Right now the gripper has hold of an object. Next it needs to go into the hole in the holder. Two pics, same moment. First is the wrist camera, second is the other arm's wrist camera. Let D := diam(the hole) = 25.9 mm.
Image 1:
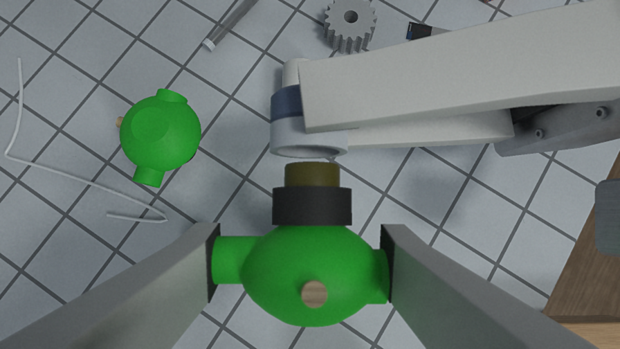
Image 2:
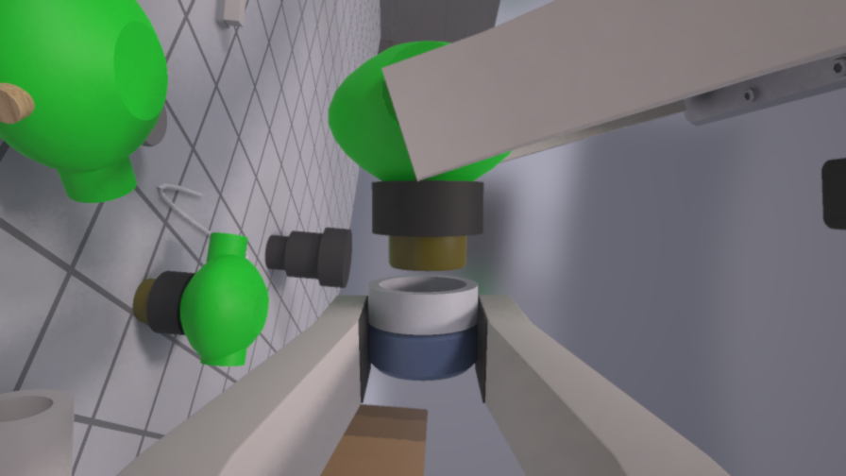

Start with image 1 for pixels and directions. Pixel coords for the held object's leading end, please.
[312, 165]

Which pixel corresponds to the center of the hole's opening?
[308, 152]

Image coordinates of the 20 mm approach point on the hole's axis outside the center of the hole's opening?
[308, 200]

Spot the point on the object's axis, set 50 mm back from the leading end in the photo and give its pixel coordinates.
[311, 291]

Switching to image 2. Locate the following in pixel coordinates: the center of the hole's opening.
[423, 283]

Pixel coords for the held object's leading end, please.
[427, 265]

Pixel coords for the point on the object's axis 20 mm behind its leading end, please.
[427, 196]

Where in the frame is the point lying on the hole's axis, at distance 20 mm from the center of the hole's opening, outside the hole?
[423, 216]

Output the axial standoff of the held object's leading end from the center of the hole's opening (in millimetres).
5.6 mm

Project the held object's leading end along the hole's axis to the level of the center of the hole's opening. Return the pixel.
[427, 284]

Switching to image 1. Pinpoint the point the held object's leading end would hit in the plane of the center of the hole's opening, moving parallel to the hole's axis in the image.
[312, 151]

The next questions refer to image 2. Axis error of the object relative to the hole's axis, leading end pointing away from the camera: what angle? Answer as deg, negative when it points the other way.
0

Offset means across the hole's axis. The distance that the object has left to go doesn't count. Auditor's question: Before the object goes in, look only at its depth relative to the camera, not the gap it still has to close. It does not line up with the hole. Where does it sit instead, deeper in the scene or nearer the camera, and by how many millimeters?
Nearer the camera, 1.5 mm

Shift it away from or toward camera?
Away
